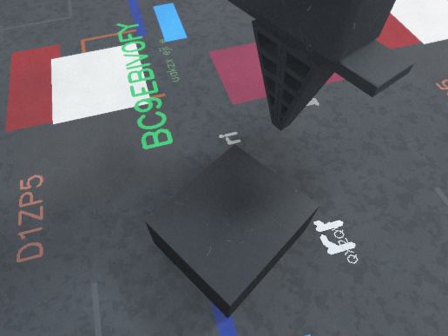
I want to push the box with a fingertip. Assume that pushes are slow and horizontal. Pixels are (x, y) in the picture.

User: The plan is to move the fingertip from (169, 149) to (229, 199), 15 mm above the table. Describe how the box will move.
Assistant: It slides, and turns clockwise by about 15° (seen from above).
